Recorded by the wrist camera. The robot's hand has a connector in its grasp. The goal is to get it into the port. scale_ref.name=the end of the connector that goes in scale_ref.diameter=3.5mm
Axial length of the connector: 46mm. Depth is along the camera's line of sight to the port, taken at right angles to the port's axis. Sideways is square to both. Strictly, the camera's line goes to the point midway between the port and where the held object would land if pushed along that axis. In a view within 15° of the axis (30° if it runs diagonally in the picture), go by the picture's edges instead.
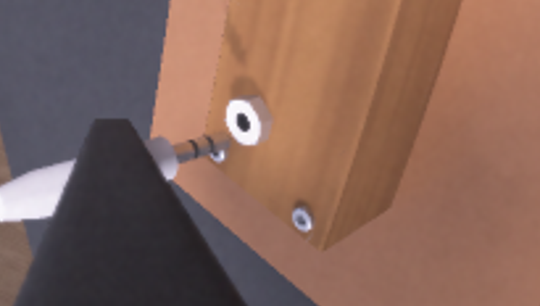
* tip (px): (226, 139)
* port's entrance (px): (242, 122)
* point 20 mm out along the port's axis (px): (163, 158)
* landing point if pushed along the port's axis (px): (253, 126)

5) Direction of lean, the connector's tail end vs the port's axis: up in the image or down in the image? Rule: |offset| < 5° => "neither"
up

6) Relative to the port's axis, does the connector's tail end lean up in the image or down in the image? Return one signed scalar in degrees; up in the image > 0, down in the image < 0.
6

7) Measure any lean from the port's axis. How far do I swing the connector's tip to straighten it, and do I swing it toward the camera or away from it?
2°, away from the camera
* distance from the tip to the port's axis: 2.8 mm
